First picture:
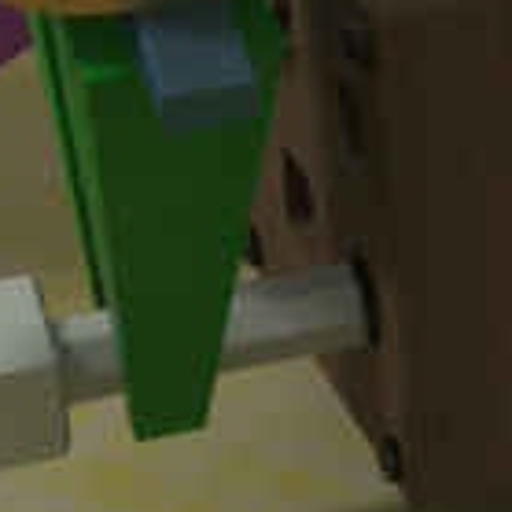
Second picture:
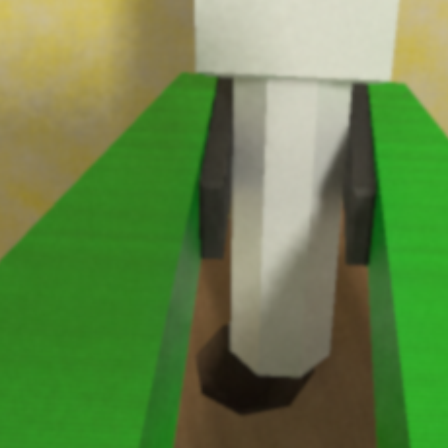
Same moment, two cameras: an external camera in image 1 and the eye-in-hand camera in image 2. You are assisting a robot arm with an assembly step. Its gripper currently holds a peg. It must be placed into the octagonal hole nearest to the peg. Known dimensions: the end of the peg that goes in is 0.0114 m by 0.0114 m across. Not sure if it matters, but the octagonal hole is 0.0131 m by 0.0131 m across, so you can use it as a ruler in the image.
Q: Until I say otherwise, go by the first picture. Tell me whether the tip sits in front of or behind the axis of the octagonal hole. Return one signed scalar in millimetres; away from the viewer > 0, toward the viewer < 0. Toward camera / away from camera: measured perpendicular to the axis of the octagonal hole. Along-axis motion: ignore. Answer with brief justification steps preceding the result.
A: The first picture: tip at (355, 302), octagonal hole at (365, 299)
The second picture: tip at (280, 340), octagonal hole at (254, 363)
Let g be the gap along the axis, d the offset away from the first picture's camera, and s the offset downward in the first picture
s ≈ 0.2 mm
In the first picture it looks 1.4 mm out along the axis: 0.97 g + 0.24 d = 1.4
In the second picture it looks 3.2 mm across the axis (right is positive): 0.78 d - 0.63 s = 3.2
Solving: g = 0.4 mm, d = 4.3 mm
So: 4.3
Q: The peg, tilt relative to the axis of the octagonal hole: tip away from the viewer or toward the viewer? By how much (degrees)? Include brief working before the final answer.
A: If it were straight, the peg would be seen about 76° from end-on
It's seen about 79° from end-on
Its back end leans 79 - 76 = 3° away from the viewer, so its tip points toward the viewer
So: 3° toward
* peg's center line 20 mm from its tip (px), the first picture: (211, 332)
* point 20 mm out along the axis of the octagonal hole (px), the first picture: (221, 331)
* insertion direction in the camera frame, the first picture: [0.93, -0.20, 0.32]
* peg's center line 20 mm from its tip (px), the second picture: (286, 207)
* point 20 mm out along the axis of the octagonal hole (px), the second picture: (249, 231)
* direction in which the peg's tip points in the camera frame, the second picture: [-0.04, 0.88, 0.47]
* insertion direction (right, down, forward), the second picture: [0.00, 0.88, 0.48]
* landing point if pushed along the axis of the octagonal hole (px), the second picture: (280, 342)
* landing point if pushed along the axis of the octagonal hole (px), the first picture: (358, 302)
